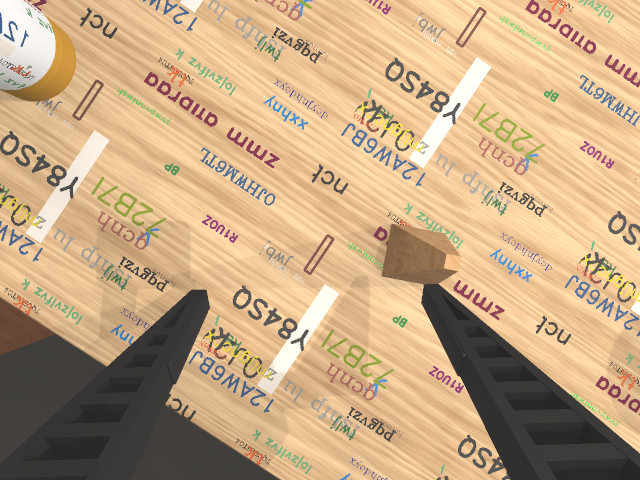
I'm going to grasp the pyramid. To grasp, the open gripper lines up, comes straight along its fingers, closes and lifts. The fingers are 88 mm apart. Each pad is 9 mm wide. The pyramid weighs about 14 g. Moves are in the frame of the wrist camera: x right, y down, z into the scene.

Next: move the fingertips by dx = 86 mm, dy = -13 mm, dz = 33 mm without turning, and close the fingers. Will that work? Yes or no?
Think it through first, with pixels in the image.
Open fingertips: [398, 261] and [569, 257]
Their height above the table: 24 mm
Way in: clear.
The fingers overlap it by 21 mm from their tips.
Width at the pads: 20 mm
Once gripped, the pads press on it about 15° from head-on.
Weight: about 14 g
Center of mass: [422, 256]
The pads can hold that.
Answer: Yes

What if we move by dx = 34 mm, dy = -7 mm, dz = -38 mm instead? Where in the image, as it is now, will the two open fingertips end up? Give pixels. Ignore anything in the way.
[281, 299] and [577, 292]

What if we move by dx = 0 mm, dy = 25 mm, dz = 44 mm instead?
[235, 331] and [397, 327]

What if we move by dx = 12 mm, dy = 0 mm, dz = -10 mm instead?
[231, 303] and [461, 297]

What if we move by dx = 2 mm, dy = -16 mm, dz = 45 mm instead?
[240, 254] and [401, 251]

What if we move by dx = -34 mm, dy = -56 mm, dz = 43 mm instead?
[172, 180] and [335, 177]

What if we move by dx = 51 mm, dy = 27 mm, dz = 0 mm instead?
[332, 364] and [544, 358]
